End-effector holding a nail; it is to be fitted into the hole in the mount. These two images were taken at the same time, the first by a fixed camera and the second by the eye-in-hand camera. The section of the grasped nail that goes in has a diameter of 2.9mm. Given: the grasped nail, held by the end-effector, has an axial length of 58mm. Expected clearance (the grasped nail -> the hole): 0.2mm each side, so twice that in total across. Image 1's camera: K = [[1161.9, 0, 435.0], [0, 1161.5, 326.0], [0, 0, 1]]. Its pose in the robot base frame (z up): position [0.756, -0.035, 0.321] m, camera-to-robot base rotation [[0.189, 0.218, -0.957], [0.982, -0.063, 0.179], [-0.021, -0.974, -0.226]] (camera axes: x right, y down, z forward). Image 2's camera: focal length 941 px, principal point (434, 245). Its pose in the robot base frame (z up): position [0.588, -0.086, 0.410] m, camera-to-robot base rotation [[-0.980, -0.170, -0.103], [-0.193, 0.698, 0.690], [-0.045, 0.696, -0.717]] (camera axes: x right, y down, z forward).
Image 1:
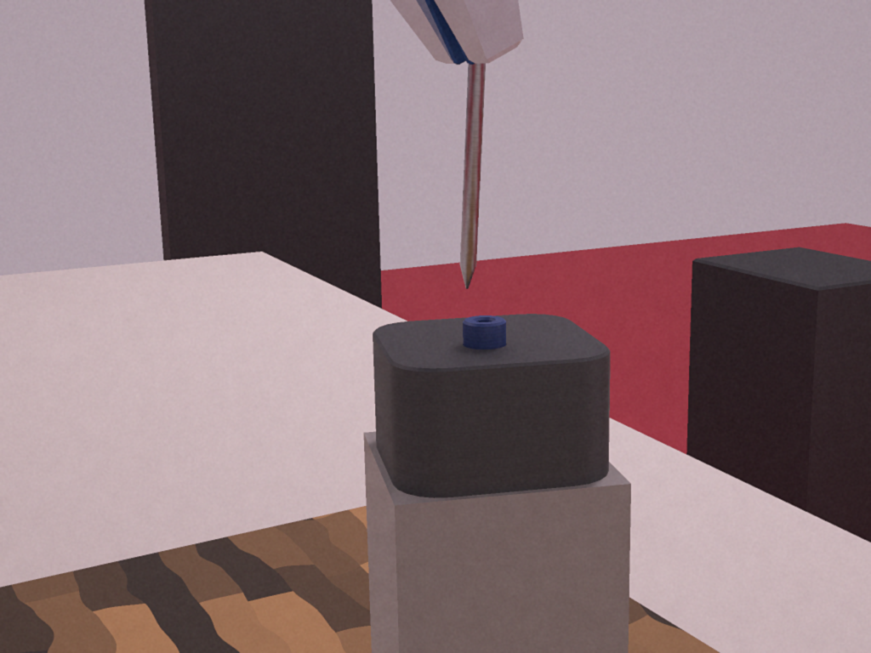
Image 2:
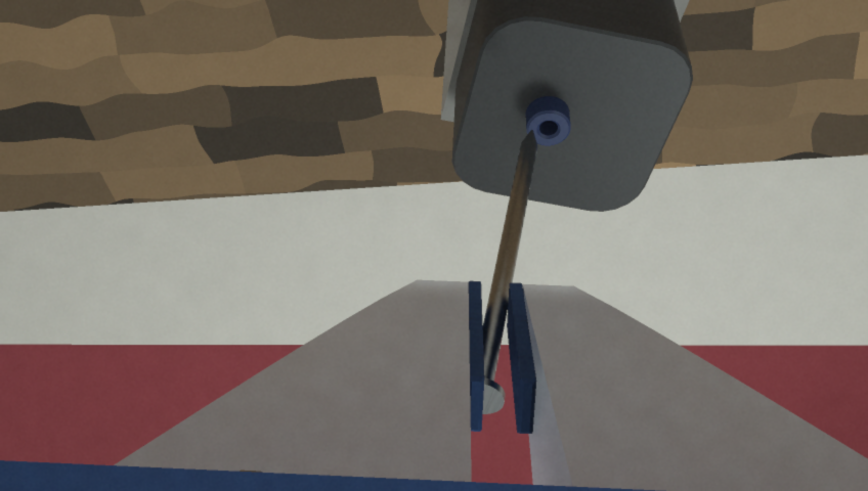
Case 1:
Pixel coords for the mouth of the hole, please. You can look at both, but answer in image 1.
(484, 319)
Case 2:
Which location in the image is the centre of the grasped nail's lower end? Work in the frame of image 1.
(467, 288)
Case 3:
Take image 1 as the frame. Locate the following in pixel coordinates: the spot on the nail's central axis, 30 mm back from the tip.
(474, 120)
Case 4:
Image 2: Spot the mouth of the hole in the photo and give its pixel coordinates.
(548, 129)
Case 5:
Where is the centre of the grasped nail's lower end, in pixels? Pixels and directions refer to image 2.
(532, 130)
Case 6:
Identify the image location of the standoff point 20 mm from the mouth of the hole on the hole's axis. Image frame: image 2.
(553, 203)
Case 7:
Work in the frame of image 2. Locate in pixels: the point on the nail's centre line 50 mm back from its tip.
(488, 353)
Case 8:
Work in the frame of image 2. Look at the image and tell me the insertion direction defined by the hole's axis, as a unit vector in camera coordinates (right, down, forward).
[0.05, -0.70, 0.72]
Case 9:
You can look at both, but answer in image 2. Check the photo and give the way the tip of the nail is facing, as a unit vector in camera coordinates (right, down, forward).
[0.19, -0.68, 0.71]
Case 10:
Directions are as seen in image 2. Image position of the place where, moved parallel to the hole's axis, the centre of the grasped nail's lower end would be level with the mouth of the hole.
(530, 106)
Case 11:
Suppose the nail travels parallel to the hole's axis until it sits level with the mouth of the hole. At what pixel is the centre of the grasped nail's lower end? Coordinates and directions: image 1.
(467, 326)
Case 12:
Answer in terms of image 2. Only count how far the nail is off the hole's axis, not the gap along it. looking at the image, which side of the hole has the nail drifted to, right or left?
left
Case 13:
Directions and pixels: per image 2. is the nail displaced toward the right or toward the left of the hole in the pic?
toward the left
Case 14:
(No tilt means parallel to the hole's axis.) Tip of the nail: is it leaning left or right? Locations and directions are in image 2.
Right.
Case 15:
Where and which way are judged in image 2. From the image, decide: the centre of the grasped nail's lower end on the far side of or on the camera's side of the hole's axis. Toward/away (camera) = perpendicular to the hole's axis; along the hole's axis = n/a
camera's side
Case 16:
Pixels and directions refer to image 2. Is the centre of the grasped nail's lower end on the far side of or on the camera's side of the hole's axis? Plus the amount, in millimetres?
camera's side, 5.3 mm
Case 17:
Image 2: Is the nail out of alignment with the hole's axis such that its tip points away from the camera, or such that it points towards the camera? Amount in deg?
away, 1.2°
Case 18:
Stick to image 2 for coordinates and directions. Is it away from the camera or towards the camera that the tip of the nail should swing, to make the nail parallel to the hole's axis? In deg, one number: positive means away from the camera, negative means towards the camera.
-1.2
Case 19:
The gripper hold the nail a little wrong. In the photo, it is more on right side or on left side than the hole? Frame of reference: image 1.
Left side
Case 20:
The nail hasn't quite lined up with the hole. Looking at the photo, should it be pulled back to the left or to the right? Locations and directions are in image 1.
It should be pulled back to the right.
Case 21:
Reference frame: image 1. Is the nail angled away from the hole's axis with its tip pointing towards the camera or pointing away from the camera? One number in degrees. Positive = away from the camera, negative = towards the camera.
+7.8
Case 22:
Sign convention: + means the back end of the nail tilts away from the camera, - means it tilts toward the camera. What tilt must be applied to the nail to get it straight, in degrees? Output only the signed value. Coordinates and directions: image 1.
+7.8
